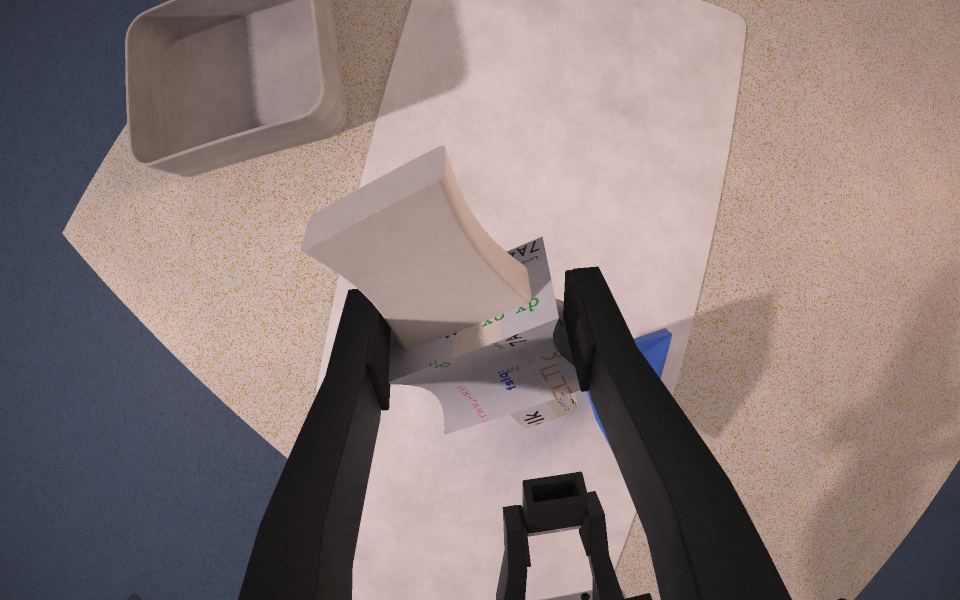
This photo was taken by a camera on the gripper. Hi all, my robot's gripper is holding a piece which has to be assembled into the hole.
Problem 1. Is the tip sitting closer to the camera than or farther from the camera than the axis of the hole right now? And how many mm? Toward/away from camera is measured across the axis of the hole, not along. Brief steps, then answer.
Tip at [549, 410], hole at [555, 490]
Gap along the axis ≈ 60.3 mm
Pushed straight in, it lands at [542, 499]
Its miss has a component of 9.7 px closer to the camera
Scale that way ≈ 2.34 px/mm
Offset = 9.7 / 2.34 = 4.1 mm
Answer: closer, 4.1 mm

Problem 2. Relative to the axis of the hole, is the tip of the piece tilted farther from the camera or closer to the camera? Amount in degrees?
farther, 8°

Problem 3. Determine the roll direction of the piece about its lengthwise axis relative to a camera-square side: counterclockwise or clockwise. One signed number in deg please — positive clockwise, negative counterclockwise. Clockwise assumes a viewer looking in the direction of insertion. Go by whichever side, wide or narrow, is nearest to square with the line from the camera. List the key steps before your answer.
Across its tip, its midline runs from [524, 419] to [575, 402]
Square to the camera, that would run from [528, 429] to [571, 392]
So it's rolled about 27° clockwise
Answer: +27

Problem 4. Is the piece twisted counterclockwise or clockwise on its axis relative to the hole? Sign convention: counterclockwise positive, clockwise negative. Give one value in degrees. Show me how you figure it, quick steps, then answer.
Across its tip, its midline runs from [524, 419] to [575, 402]
Matched to the hole, that would run from [524, 420] to [575, 400]
So it's rolled about 4° clockwise
Answer: -4

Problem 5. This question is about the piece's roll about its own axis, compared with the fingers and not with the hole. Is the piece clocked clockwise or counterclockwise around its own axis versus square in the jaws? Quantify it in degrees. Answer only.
clockwise, 1°
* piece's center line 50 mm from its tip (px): [463, 309]
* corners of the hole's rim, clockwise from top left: [530, 485], [576, 478], [580, 495], [533, 502]
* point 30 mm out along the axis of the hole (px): [560, 452]
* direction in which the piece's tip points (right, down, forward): [0.46, 0.59, 0.66]
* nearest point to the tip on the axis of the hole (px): [565, 400]
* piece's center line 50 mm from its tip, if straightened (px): [557, 281]
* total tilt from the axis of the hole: 25°
